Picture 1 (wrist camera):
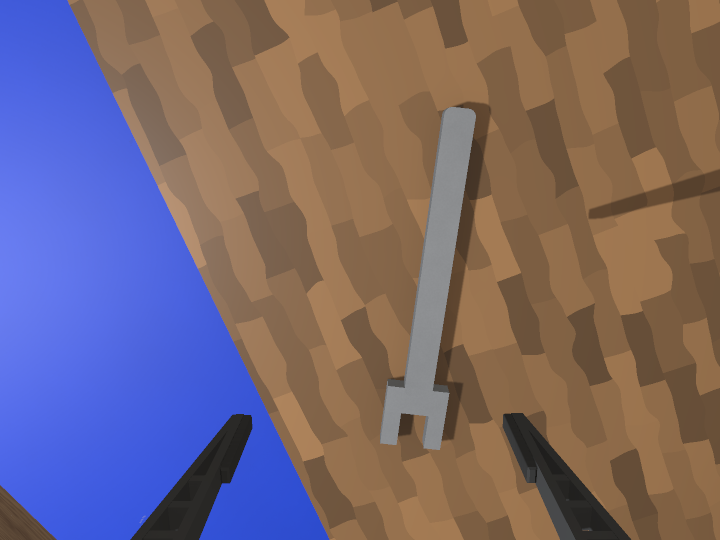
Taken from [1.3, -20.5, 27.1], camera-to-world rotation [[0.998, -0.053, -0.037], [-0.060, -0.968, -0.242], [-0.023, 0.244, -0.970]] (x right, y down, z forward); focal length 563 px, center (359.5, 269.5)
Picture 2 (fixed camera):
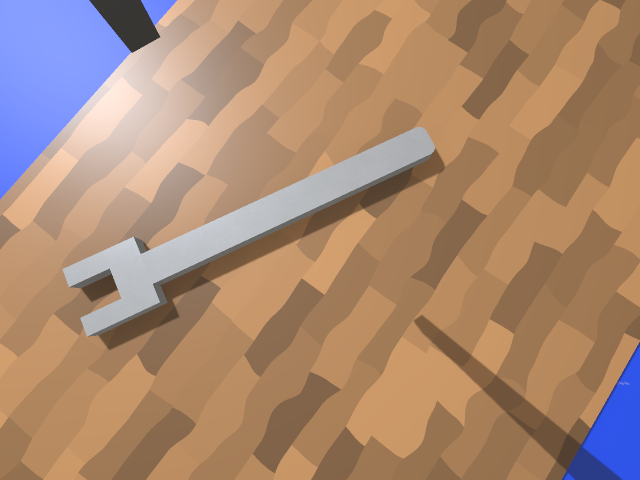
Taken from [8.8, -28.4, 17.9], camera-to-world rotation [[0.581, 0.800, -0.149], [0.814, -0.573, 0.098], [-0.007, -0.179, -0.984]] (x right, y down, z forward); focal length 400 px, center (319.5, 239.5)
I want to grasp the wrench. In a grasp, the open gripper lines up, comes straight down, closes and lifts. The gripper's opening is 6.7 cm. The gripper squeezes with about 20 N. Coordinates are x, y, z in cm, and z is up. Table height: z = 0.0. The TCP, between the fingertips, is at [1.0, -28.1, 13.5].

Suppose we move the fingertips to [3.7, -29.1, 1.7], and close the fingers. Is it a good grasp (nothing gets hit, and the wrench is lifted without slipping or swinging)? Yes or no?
No
